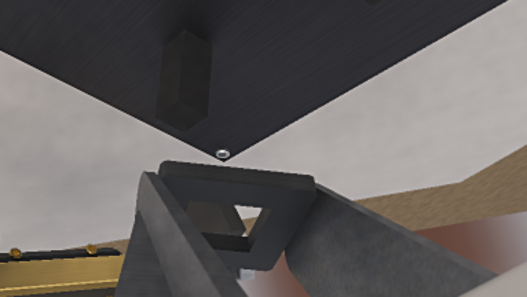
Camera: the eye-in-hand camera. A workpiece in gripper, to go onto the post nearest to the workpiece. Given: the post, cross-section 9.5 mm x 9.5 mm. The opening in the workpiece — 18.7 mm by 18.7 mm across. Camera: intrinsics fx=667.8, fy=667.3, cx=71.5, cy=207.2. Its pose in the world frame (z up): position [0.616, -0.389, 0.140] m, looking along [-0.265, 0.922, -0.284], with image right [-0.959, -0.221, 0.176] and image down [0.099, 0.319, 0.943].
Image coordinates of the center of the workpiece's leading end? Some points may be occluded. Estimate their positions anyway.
(219, 211)
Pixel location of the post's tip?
(180, 117)
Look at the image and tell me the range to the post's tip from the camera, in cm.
17.6 cm
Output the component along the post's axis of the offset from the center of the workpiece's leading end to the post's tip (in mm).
24.9 mm
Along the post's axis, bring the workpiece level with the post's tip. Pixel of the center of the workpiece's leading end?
(225, 127)
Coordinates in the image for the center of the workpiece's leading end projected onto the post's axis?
(172, 201)
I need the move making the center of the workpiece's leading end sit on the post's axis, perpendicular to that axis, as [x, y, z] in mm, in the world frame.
[11.1, 1.0, -4.2]
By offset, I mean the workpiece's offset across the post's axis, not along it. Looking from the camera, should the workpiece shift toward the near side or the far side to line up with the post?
Near side
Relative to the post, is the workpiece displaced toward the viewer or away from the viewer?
Away from the viewer
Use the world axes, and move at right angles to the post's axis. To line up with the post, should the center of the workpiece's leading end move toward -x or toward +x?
+x
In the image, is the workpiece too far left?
No
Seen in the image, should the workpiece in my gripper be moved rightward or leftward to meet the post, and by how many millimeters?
Leftward, 11.4 mm
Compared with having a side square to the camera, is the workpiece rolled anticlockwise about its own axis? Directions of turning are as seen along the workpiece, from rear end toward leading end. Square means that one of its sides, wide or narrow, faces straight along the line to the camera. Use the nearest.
no
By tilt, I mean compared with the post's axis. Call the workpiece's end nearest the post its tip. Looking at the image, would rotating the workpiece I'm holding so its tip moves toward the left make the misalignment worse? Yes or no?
Yes
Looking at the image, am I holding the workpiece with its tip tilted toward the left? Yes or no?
Yes
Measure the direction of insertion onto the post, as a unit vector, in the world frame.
[-0.36, 0.11, -0.93]
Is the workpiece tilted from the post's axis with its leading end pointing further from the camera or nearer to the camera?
further
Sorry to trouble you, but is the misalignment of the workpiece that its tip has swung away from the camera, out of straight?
Yes
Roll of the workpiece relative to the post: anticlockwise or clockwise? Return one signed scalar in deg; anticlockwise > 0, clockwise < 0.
28
